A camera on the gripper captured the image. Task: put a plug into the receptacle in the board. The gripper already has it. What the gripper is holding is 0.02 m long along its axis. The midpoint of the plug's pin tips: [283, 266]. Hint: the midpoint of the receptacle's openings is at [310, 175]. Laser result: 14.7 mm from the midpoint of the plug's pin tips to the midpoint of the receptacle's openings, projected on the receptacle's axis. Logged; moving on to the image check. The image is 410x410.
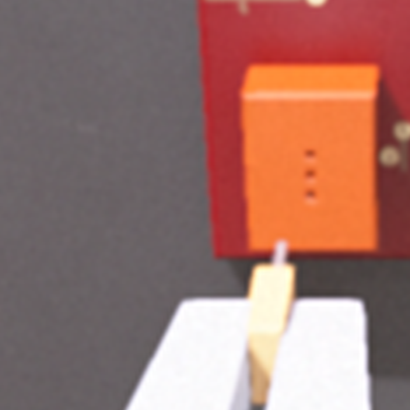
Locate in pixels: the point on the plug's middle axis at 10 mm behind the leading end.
[275, 314]
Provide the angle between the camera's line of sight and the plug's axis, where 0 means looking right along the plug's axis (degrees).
29
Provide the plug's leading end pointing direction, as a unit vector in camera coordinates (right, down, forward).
[0.00, -0.50, 0.86]
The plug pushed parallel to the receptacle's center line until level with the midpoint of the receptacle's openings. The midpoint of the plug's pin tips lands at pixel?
[293, 205]
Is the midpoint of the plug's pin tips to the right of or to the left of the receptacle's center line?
Left
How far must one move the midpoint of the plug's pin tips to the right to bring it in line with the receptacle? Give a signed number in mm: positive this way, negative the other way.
1.4
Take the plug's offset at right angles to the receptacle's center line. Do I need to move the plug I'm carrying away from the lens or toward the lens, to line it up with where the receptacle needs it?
I need to move it toward the lens.
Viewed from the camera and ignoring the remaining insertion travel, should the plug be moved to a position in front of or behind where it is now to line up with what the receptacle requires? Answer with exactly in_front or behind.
in_front
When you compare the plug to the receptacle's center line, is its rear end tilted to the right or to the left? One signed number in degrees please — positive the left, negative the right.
0
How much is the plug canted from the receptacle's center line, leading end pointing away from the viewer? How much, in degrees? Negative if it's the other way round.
0
